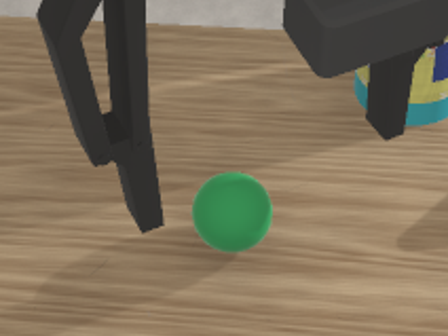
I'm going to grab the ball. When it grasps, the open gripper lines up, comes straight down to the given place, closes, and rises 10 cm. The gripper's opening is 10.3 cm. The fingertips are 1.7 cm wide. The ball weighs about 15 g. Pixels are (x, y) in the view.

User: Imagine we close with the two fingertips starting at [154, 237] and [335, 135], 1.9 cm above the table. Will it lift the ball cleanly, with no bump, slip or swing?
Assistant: Yes.
